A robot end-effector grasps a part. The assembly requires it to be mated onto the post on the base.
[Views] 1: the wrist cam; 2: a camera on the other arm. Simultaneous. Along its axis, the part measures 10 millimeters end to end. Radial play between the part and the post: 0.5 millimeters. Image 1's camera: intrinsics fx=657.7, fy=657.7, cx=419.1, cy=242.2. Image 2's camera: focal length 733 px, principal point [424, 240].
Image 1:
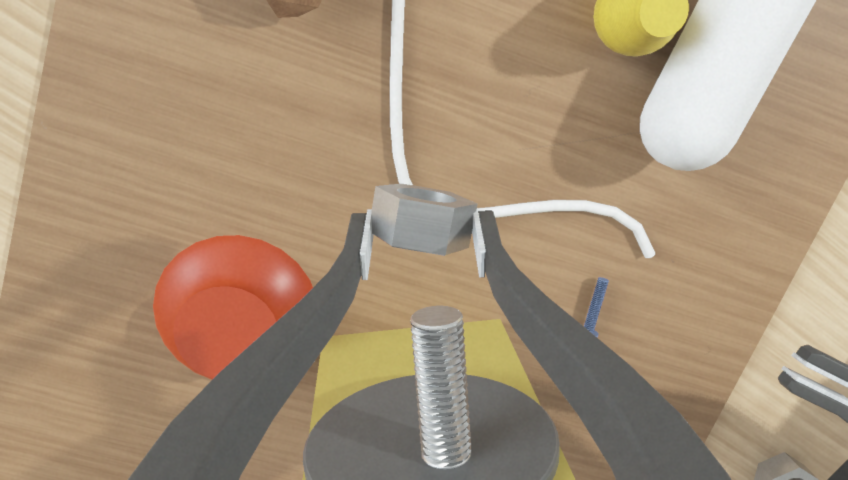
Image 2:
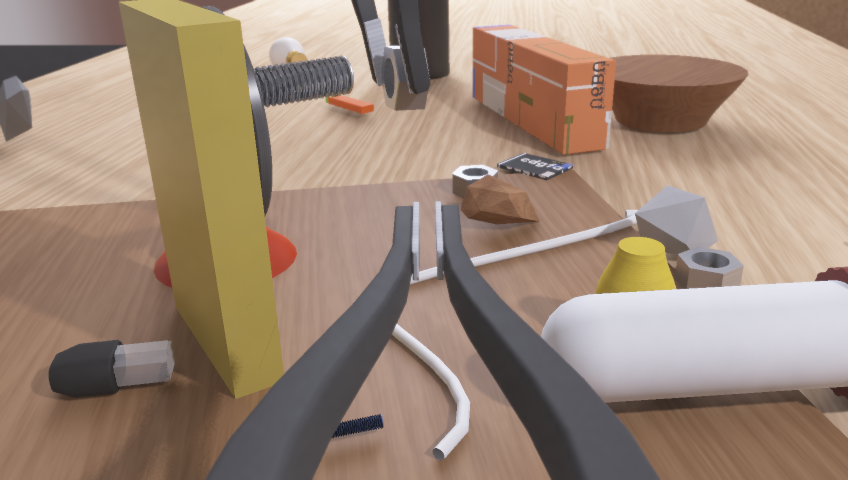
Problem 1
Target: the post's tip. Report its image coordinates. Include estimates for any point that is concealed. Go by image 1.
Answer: [436, 315]
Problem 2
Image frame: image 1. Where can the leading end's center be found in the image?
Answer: [418, 240]
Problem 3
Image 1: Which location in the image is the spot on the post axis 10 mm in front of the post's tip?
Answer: [433, 273]
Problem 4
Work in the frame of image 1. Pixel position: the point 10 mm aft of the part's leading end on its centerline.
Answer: [426, 195]
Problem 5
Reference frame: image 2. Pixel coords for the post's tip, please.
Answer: [345, 74]
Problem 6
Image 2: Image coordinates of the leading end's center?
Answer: [389, 78]
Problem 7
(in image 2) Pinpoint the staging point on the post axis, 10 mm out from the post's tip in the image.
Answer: [374, 70]
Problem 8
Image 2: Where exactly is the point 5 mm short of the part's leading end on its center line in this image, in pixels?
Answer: [404, 77]
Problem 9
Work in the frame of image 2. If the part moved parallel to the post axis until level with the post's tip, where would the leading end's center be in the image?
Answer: [343, 85]
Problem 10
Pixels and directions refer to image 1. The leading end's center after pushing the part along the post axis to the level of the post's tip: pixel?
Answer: [424, 309]
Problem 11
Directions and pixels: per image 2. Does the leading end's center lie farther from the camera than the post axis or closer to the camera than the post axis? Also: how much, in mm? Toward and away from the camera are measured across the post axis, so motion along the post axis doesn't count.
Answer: 3.2 mm farther
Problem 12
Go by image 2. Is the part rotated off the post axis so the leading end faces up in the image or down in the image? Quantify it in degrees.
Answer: 6 deg up
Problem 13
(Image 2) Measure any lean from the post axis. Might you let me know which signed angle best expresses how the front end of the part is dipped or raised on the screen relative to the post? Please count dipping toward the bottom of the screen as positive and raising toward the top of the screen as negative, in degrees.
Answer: -6°
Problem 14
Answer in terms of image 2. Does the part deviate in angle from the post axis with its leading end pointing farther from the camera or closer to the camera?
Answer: Farther
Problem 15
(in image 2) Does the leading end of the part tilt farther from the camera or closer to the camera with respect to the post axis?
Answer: Farther
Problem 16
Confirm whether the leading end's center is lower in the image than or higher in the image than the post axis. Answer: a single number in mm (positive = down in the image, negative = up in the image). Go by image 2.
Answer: 3.0
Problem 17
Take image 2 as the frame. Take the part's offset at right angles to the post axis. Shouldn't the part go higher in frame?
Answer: Yes
